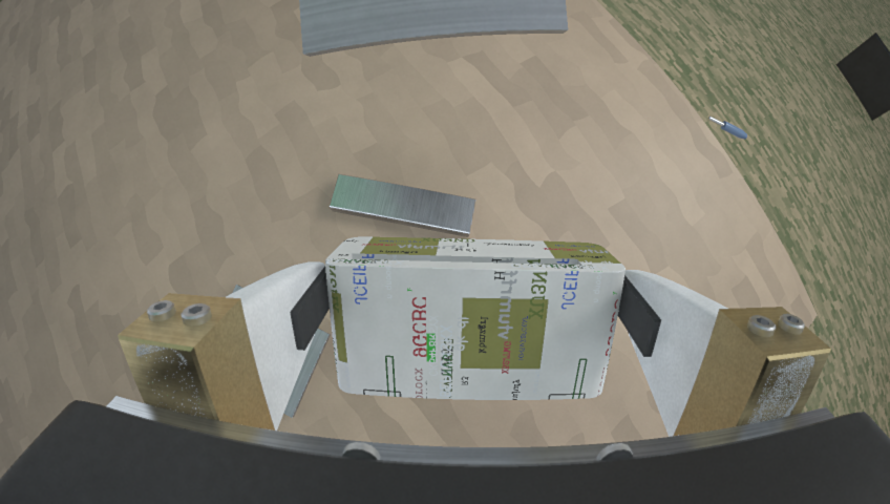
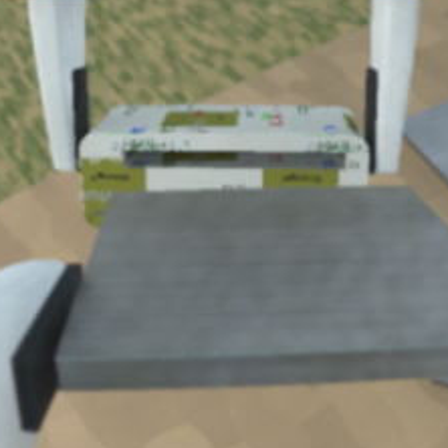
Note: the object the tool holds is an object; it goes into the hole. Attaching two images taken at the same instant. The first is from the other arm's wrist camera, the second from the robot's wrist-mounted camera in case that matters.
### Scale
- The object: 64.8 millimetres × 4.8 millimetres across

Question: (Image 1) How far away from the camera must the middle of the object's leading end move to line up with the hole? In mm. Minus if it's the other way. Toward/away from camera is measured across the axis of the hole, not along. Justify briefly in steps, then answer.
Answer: Image 1: leading end at [433, 37], hole at [465, 259]
Image 2: leading end at [262, 198], hole at [234, 159]
Let g be the gap along the axis, d the offset away from image 1's camera, and s the offset to the right in image 1
s ≈ -9.0 mm
In image 1 it looks 53.2 mm out along the axis: 0.95 g + 0.3 d + 0.01 s = 53.2
In image 2 it looks 7.2 mm out along the axis: 0.26 g + 0.95 d + 0.19 s = 7.2
Solving: g = 58.2 mm, d = -6.5 mm
So: 6.5

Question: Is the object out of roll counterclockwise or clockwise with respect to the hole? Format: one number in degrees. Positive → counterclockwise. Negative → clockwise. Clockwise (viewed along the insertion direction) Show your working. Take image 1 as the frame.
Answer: Across its leading end, its midline runs from [306, 55] to [565, 32]
Matched to the hole, that would run from [306, 55] to [566, 32]
So it's rolled about 1° counterclockwise
So: 1

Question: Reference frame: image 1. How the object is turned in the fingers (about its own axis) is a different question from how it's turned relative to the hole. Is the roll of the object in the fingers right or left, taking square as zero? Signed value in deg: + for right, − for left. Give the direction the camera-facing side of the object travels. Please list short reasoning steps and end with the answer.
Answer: Across its leading end, its midline runs from [306, 55] to [565, 32]
Square in the fingers, that would run from [306, 55] to [566, 32]
So it's rolled about 1° right
So: 1

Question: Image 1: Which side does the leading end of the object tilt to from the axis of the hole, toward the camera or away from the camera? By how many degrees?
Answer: 2° away

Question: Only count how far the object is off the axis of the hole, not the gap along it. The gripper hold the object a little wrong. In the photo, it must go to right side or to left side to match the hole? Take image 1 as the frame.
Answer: Right side

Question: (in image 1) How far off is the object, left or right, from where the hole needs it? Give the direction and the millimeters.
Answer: 9.0 mm left
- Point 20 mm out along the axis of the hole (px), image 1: [466, 186]
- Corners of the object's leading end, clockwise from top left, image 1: [303, 54], [568, 30], [563, 33], [309, 56]
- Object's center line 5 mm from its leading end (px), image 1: [432, 18]
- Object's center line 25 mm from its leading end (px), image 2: [274, 233]
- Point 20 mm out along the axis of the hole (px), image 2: [230, 179]
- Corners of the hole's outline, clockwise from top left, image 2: [122, 150], [347, 152], [346, 170], [123, 167]
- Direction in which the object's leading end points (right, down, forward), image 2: [-0.06, -0.34, 0.94]
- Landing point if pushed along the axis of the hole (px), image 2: [265, 136]
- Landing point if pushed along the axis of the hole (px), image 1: [431, 266]

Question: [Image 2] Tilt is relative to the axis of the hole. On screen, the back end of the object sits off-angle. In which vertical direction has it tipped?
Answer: Up

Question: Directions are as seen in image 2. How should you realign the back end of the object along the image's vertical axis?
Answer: Tilt it down
